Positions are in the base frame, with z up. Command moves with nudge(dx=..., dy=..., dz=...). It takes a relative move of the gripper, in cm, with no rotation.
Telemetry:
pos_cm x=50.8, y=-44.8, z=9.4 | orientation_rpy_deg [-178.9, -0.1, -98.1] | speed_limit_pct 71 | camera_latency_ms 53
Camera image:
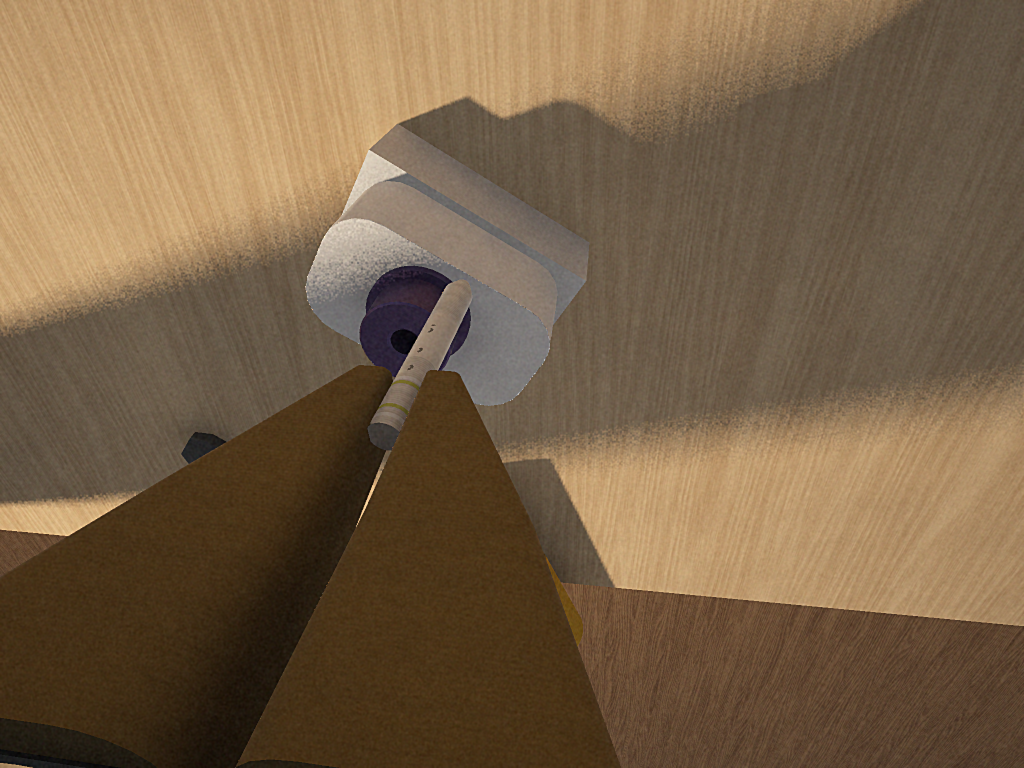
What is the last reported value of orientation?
[-178.9, -0.1, -98.1]
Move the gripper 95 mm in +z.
nudge(dx=0.0, dy=0.0, dz=9.5)
